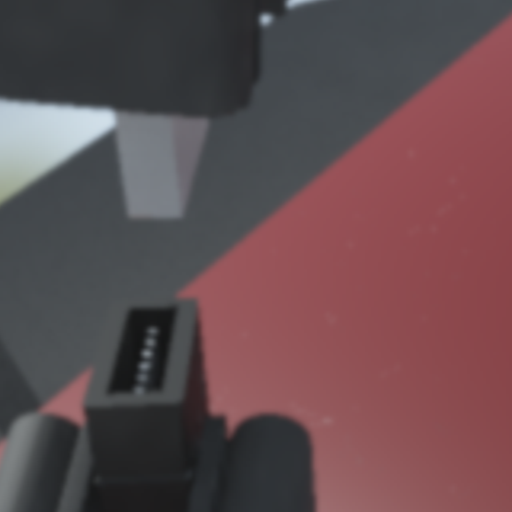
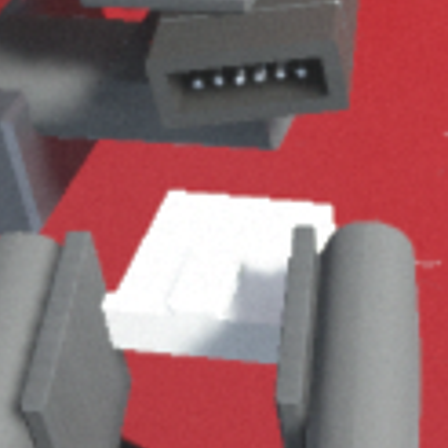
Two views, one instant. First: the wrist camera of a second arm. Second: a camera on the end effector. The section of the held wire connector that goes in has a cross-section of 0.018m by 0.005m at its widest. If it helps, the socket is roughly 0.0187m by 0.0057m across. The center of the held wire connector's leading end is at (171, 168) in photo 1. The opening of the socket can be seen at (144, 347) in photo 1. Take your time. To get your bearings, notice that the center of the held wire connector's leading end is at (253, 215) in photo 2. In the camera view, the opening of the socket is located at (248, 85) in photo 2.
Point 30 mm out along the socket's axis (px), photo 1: (106, 69)
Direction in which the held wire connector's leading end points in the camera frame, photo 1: [-0.02, 0.75, 0.66]
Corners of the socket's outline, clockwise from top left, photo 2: (165, 73), (321, 56), (330, 96), (176, 113)
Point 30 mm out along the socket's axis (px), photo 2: (216, 244)
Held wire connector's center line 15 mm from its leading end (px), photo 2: (211, 309)
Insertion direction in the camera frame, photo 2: [-0.02, -0.59, 0.80]
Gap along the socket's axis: 19 mm
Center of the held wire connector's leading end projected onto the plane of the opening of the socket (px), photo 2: (269, 117)
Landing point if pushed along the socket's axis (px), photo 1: (190, 338)

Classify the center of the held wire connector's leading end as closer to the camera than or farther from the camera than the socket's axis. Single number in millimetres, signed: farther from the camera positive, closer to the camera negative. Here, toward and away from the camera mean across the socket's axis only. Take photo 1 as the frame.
1

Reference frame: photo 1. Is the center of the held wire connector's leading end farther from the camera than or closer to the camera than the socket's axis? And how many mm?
Farther, 1 mm

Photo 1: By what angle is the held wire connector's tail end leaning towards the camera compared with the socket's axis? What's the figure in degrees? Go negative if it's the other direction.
11

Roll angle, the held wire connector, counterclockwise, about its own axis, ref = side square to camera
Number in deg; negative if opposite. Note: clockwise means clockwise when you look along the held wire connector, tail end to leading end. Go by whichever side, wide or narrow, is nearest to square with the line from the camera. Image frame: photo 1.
-13

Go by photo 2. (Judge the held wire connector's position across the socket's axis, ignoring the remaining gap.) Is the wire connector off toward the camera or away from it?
away
